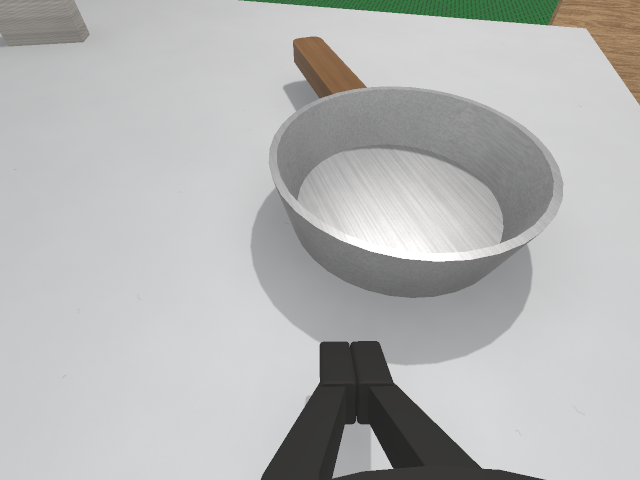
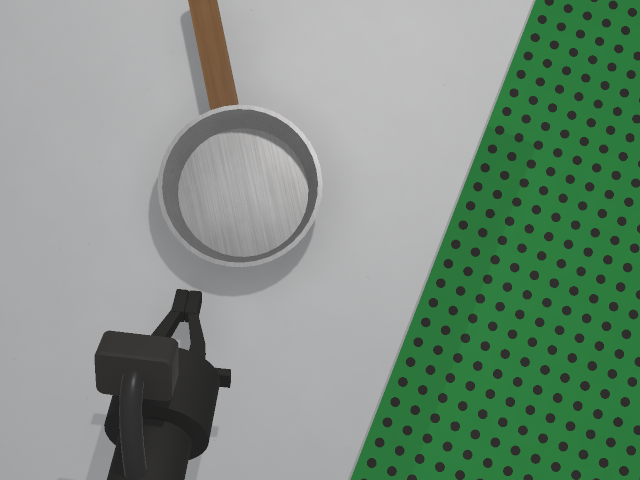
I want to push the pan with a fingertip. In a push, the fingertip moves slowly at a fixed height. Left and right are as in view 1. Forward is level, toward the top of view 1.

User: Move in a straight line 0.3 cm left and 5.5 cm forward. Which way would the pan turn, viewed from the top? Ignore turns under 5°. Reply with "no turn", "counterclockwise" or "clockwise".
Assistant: clockwise
